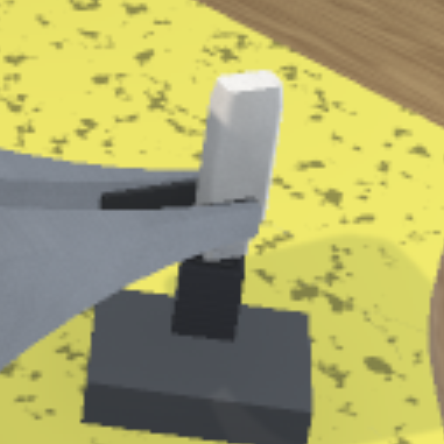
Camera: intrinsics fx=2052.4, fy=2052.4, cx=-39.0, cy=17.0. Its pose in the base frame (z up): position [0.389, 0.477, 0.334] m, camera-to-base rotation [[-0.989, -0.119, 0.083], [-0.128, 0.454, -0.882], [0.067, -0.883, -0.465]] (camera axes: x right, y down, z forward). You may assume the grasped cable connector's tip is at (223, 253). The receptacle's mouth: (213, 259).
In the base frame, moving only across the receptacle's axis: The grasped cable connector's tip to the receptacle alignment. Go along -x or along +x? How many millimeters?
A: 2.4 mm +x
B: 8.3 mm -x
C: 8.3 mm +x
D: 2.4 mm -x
A
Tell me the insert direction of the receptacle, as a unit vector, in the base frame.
[0.00, 0.00, -1.00]
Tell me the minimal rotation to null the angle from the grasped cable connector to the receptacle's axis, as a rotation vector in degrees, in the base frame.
[0, 0, 0]
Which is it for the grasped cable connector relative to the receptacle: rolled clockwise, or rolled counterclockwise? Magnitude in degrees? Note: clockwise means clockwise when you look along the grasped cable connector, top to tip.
Unclear from this view: probably between 17 degrees counterclockwise and 48 degrees counterclockwise. I'd look again from closer, or from another side.
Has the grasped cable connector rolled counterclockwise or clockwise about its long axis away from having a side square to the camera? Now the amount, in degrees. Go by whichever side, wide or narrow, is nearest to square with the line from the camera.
Can't tell exactly from this view: somewhere between 7 degrees counterclockwise and 38 degrees counterclockwise. I'd look again from closer, or from another side.
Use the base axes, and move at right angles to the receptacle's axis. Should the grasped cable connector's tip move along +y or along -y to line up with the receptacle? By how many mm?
-y, 0.1 mm
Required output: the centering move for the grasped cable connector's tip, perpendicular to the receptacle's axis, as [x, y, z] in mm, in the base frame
[2.4, -0.1, 0.0]
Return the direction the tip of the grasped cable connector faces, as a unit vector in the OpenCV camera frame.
[-0.07, 0.88, 0.46]
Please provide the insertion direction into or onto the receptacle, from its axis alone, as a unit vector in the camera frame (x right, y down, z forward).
[-0.07, 0.88, 0.46]
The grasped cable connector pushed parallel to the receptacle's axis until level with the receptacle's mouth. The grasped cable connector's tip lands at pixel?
(222, 260)
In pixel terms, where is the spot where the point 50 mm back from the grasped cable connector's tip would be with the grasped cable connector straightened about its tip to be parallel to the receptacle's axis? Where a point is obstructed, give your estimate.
(249, 85)
